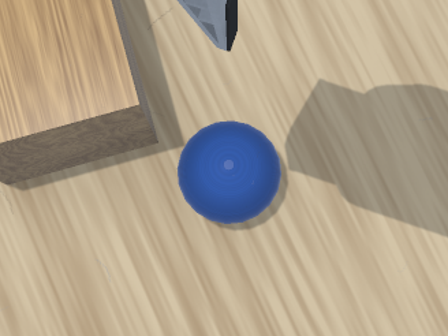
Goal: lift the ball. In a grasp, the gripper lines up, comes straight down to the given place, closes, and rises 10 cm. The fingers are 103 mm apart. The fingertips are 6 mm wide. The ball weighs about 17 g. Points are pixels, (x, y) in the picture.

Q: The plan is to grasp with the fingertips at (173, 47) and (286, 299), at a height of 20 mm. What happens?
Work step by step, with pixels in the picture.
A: Way in: clear.
The fingers overlap it by 18 mm from their tips.
Width at the pads: 37 mm
Once gripped, the pads press on it about 10° from head-on.
Weight: about 17 g
Center of mass: (229, 172), 0 mm horizontally from the middle of where it's gripped
The pads can hold that.
Answer: It's held firmly, and lifts cleanly.
